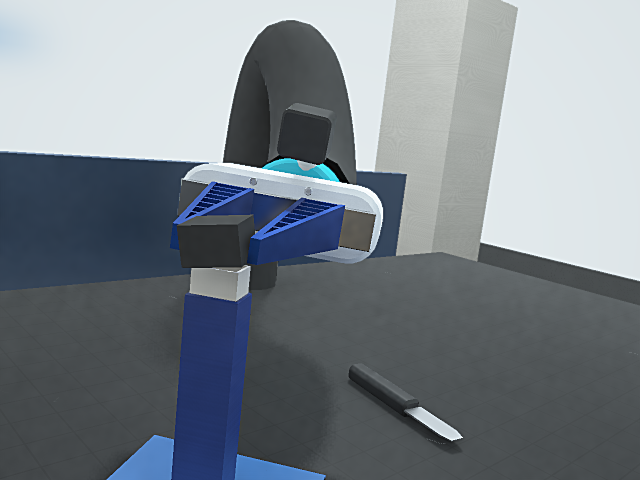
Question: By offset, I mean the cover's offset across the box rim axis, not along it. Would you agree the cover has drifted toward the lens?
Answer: Yes
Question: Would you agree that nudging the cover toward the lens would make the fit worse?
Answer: Yes
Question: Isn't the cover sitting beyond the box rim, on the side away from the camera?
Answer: No
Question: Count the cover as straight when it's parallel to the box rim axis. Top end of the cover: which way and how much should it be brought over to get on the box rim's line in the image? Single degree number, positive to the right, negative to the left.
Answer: 10°
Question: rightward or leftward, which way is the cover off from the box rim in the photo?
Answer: leftward
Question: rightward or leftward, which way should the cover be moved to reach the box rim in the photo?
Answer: rightward
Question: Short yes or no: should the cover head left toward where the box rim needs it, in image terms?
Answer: No
